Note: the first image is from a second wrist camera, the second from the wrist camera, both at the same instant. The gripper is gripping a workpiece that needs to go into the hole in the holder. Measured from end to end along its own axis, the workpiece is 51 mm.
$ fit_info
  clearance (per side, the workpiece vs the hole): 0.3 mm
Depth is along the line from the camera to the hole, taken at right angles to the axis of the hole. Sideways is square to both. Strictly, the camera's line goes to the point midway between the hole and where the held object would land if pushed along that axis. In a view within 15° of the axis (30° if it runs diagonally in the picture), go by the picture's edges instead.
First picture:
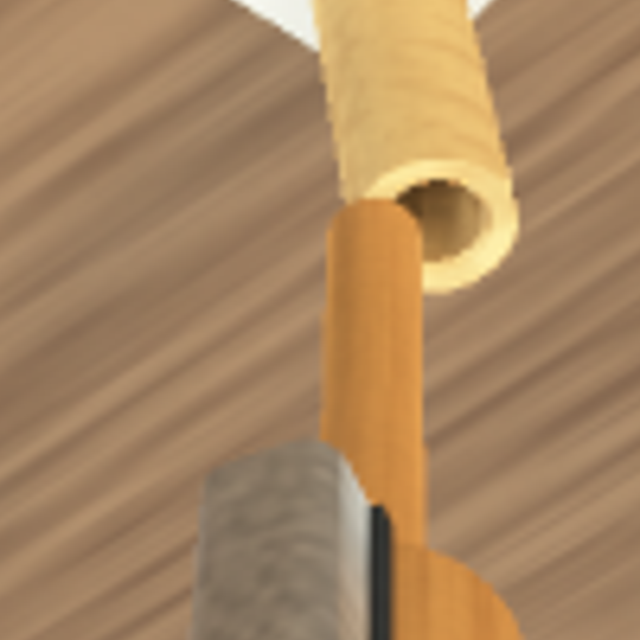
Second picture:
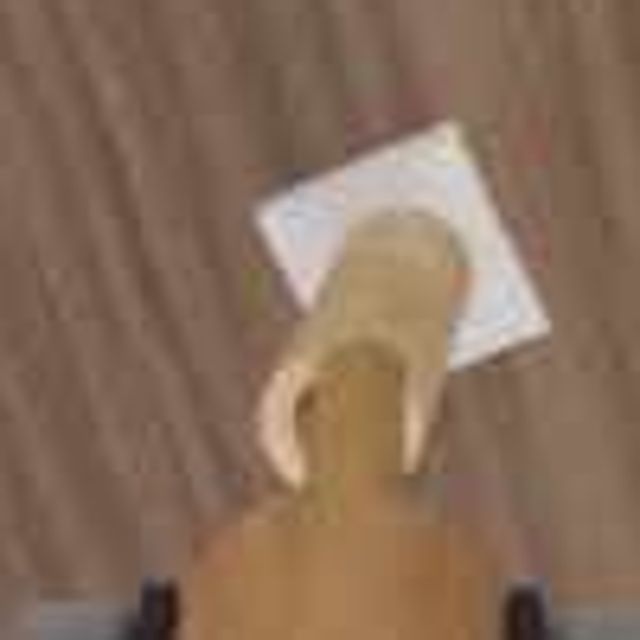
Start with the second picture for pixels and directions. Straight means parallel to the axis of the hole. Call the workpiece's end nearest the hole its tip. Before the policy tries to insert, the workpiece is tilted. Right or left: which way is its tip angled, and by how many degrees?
Left, 6 degrees

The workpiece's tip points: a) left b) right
a

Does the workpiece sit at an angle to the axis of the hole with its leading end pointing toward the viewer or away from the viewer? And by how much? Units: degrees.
7° away

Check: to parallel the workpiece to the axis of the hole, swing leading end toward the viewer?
Yes

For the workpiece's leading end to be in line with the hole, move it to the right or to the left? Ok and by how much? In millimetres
0.1 mm left

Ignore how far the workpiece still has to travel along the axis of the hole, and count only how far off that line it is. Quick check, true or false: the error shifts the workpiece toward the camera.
True
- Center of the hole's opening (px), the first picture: (434, 226)
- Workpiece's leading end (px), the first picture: (374, 237)
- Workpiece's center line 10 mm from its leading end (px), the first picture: (373, 358)
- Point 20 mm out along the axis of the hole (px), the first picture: (493, 513)
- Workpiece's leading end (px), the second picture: (361, 381)
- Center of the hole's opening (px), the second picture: (340, 427)
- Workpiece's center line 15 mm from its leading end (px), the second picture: (353, 488)
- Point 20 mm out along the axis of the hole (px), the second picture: (264, 609)
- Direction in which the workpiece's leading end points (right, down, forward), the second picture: [-0.01, -0.39, 0.92]
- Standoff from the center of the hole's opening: 0.5 mm
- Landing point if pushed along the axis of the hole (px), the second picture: (363, 377)
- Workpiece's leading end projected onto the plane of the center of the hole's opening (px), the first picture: (372, 231)

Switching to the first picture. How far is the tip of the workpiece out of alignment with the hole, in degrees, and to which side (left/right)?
6 degrees, right

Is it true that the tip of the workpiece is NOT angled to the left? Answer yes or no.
yes
